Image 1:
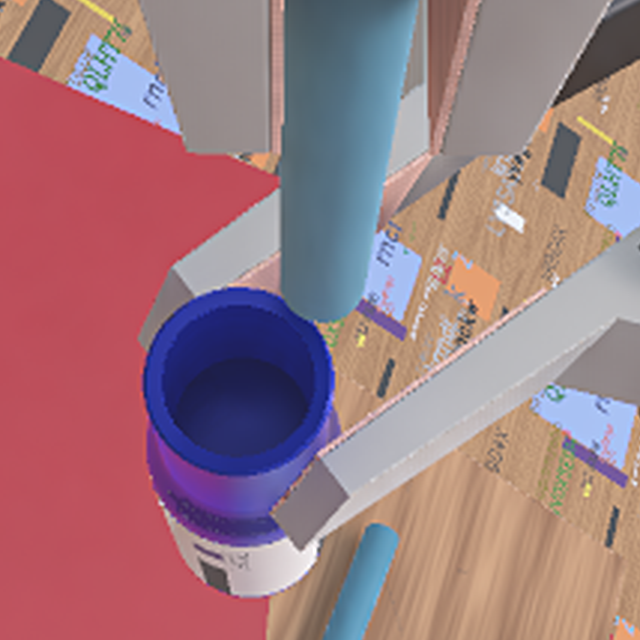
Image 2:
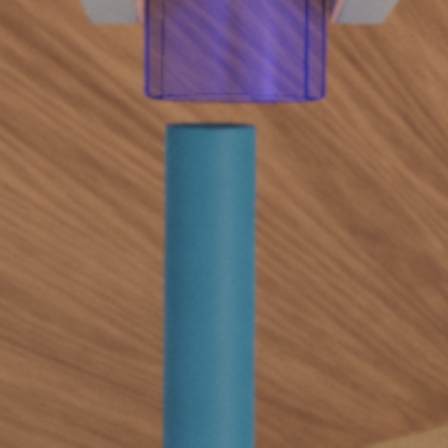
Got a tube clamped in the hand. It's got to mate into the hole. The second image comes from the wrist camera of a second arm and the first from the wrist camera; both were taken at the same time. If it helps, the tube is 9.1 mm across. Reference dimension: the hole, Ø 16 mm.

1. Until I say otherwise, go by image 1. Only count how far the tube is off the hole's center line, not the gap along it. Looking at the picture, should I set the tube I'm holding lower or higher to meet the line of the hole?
lower
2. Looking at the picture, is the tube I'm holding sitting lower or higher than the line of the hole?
higher
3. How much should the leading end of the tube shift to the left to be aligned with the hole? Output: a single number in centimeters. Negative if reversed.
0.9
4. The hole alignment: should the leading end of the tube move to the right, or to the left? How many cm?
Left, 0.9 cm
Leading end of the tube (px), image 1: (322, 279)
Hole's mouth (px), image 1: (238, 380)
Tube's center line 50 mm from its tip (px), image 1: (335, 148)
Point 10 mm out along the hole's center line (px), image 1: (237, 362)
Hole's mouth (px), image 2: (234, 98)
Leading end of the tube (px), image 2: (210, 125)
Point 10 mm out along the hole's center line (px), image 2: (234, 188)
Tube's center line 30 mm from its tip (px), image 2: (208, 427)
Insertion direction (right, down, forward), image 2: [0.01, -1.00, 0.01]
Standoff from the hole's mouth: 0.2 cm
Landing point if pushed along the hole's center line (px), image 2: (210, 104)
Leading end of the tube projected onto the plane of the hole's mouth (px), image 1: (322, 284)
